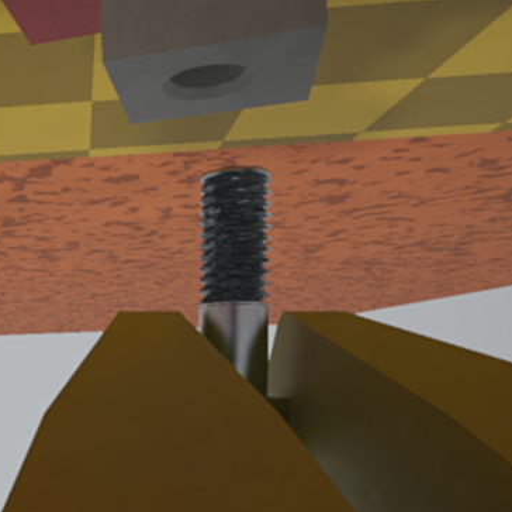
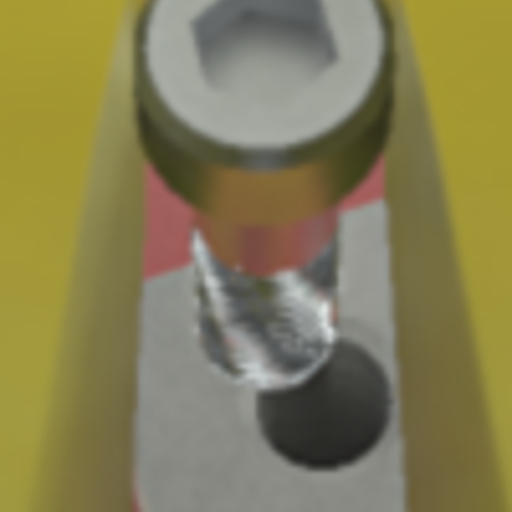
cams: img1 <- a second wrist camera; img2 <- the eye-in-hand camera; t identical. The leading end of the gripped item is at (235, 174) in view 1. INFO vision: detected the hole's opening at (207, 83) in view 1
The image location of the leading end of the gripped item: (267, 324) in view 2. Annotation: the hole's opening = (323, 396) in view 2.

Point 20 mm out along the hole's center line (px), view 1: (211, 260)
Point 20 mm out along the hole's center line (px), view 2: (315, 246)
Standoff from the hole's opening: 10 mm
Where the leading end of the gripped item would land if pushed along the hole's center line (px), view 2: (274, 397)
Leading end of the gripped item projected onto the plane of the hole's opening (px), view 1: (233, 82)
